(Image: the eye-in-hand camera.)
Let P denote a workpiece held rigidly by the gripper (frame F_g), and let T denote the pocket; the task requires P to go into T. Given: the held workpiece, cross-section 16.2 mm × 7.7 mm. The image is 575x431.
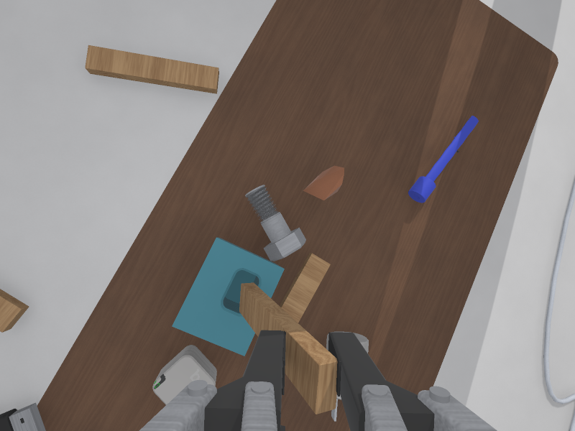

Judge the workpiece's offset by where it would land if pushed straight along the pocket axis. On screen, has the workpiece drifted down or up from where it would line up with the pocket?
Down
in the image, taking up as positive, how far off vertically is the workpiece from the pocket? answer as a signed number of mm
-2.4 mm
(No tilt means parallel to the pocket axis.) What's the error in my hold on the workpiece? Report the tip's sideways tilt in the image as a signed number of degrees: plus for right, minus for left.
-15°
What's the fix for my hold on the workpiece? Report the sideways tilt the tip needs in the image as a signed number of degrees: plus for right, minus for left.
15°
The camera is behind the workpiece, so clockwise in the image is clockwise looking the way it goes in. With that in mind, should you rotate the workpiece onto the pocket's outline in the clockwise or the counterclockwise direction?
Rotate it in the clockwise direction.
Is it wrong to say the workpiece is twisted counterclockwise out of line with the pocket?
No
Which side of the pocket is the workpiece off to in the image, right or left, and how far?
Right, 2.9 mm
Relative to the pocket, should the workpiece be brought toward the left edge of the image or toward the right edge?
It should be brought toward the left edge.
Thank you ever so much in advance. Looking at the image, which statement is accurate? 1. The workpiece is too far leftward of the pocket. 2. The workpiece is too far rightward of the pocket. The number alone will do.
2
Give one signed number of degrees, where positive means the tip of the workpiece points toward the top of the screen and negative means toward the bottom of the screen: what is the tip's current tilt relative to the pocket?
10
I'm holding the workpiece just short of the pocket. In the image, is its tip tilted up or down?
Up
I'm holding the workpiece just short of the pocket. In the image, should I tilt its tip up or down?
Down
